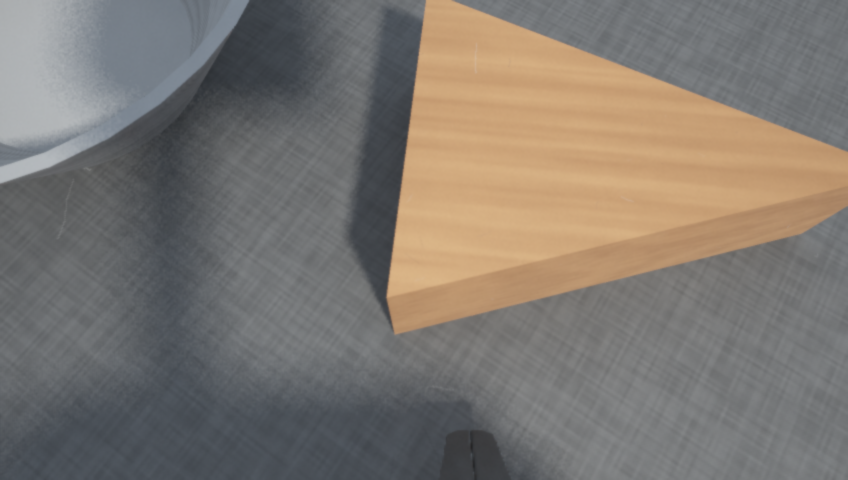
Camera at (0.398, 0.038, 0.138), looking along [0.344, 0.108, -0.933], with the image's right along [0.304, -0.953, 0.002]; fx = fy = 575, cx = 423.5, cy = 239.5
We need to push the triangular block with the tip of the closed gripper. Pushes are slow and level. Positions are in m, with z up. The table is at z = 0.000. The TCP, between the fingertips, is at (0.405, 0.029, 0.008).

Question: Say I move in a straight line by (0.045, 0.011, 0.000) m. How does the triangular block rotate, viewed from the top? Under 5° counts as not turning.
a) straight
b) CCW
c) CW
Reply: c

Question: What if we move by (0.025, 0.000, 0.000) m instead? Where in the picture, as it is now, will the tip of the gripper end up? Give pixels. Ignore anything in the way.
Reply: (499, 327)
